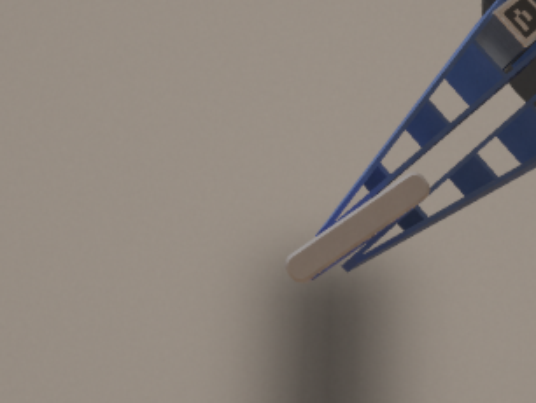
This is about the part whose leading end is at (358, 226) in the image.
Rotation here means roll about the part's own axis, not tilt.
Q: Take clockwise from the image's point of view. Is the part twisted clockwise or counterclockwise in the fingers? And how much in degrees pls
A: clockwise, 7°
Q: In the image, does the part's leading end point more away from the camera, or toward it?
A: toward
